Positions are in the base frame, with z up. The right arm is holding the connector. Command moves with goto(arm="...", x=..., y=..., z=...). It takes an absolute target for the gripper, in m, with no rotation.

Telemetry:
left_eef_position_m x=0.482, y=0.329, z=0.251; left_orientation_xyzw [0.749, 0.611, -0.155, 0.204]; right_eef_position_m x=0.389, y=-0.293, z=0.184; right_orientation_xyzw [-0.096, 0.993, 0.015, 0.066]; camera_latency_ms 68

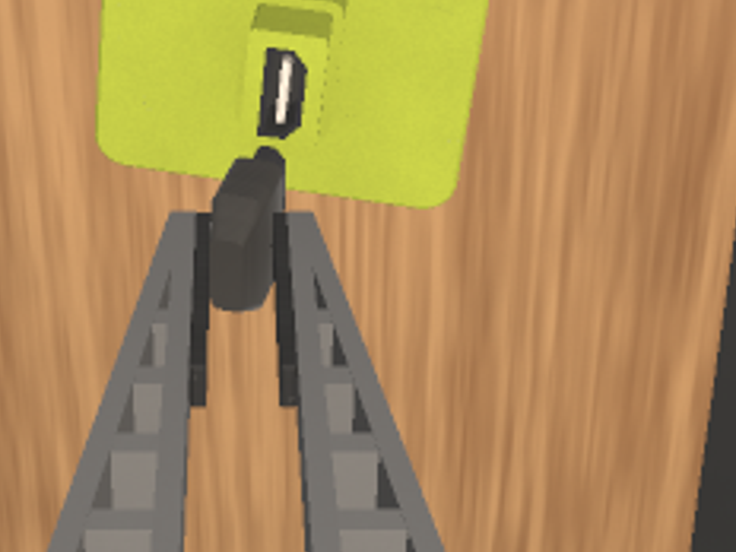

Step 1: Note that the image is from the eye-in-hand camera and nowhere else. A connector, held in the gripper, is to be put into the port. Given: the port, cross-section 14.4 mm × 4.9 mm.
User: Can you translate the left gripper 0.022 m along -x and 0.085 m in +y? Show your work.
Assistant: Now at x=0.482, y=0.329, z=0.251
Move by x=-0.022, y=0.085, z=0.000
x: 0.482 - 0.022 = 0.460
y: 0.329 + 0.085 = 0.414
z: 0.251 + 0.000 = 0.251
Final answer: goto(arm="left", x=0.460, y=0.414, z=0.251)
